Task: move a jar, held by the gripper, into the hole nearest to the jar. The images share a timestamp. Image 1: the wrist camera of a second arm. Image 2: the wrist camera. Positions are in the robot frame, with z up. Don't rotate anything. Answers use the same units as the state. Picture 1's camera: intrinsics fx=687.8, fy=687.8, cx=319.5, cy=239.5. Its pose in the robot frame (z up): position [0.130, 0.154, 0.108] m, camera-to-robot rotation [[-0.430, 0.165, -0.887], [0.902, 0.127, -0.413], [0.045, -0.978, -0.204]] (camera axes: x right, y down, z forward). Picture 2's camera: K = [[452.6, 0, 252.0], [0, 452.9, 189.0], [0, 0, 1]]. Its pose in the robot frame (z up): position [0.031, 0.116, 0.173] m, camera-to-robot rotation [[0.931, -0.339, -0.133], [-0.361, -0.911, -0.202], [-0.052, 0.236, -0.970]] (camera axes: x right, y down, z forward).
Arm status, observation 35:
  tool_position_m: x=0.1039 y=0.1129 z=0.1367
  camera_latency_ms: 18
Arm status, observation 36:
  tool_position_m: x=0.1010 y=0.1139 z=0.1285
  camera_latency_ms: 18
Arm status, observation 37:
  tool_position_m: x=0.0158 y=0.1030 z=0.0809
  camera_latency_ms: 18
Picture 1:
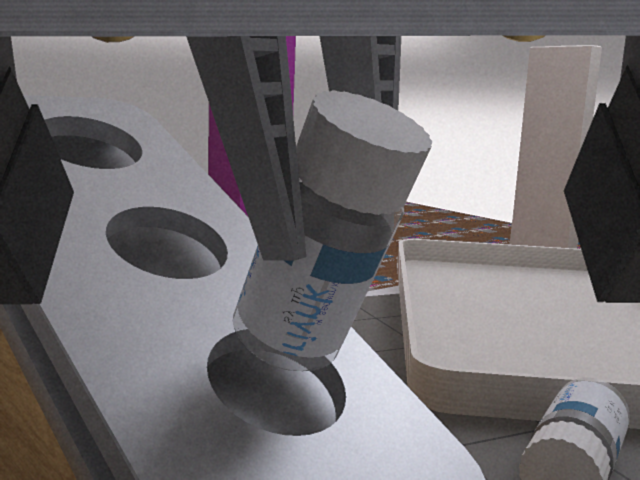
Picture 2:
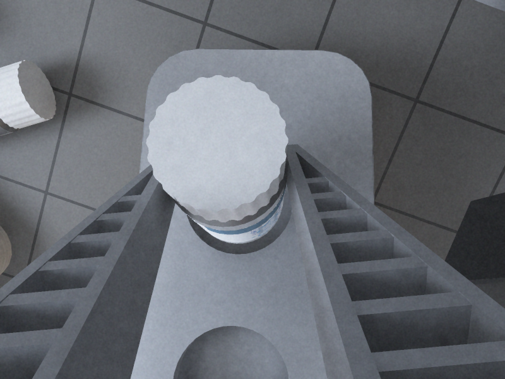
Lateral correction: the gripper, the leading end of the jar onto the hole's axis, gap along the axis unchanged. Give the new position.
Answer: x=0.0158 y=0.1050 z=0.0800

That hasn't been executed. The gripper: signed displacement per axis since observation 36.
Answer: x=-0.0852 y=-0.0109 z=-0.0476
